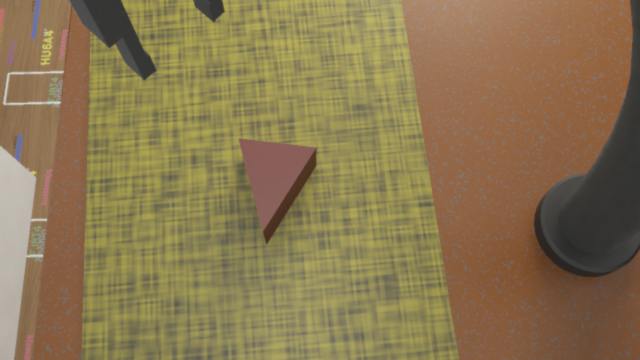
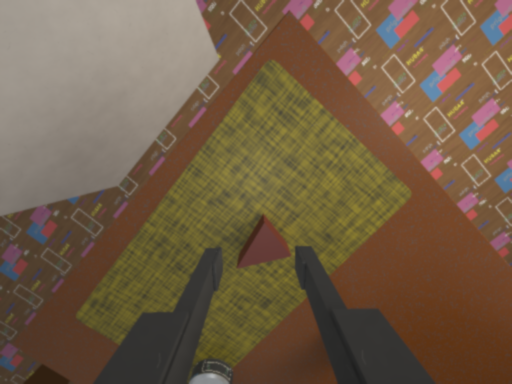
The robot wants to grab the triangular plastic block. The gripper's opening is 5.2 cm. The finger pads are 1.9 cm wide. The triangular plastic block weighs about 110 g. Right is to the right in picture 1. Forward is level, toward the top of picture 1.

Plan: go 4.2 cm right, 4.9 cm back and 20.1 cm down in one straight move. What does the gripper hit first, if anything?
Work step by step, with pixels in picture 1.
Path of the gripper's tip: [176, 38] to [259, 199]
Height above the table: 18.3 cm to -1.9 cm
After 14.7 cm, a finger hits the triangular plastic block at [269, 145].
Answer: The triangular plastic block
